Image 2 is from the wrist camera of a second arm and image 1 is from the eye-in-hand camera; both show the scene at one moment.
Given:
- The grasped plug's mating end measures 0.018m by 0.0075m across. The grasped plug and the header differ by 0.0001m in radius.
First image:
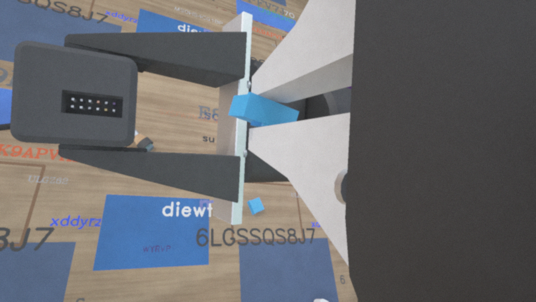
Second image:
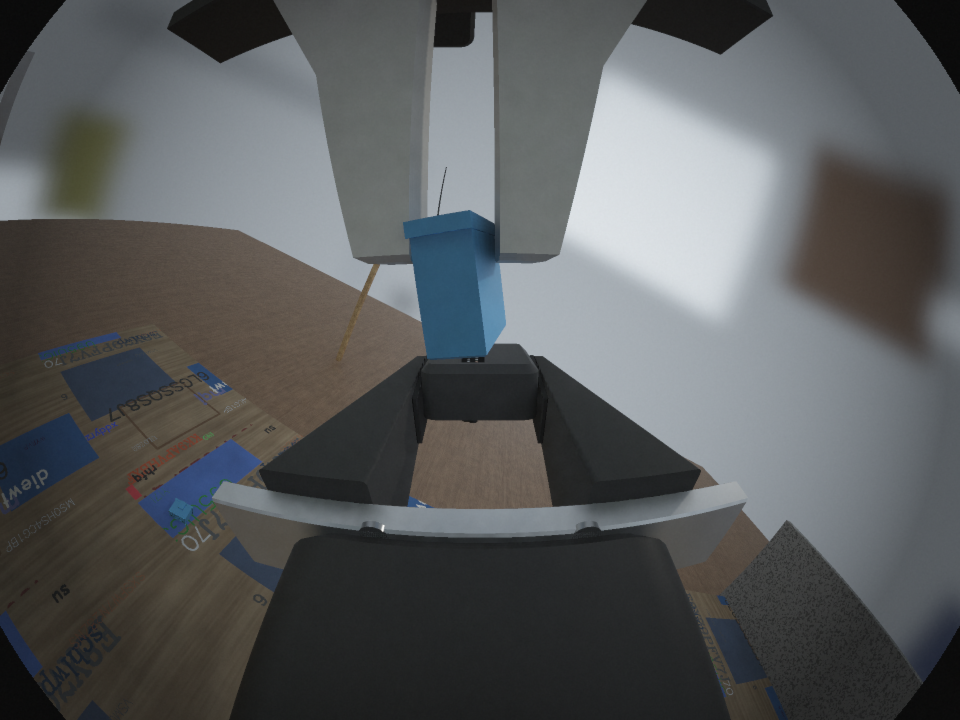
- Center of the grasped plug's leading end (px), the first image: (251, 113)
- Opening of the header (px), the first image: (93, 104)
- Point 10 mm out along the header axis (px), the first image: (88, 100)
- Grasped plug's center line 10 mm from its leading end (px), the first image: (263, 113)
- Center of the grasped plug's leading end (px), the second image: (473, 340)
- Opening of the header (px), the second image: (472, 355)
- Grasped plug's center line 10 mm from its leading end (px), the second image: (464, 272)
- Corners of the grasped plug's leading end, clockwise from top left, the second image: (427, 360), (463, 329), (506, 326), (487, 357)
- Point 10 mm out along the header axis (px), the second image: (472, 323)
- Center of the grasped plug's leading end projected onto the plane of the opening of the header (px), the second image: (473, 429)
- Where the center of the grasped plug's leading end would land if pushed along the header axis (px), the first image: (239, 116)

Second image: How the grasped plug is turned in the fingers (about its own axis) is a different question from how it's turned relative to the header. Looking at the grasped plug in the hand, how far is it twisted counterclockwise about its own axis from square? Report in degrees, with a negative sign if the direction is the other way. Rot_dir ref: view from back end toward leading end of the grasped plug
-11.7

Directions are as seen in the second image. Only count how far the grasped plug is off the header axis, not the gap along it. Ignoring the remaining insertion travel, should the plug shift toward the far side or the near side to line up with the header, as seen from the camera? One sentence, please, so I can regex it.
It should shift toward the far side.

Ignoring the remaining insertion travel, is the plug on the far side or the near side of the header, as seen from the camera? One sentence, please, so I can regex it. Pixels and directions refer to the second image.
It is on the near side.

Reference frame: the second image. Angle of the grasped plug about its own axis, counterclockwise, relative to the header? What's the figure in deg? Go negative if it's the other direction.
-11.9

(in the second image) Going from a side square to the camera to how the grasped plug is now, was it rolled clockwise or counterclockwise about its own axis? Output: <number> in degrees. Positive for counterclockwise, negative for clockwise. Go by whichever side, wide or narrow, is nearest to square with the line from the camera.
-14.4

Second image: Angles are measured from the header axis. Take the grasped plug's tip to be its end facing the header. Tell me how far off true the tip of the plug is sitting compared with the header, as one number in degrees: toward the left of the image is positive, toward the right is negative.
-6.9°
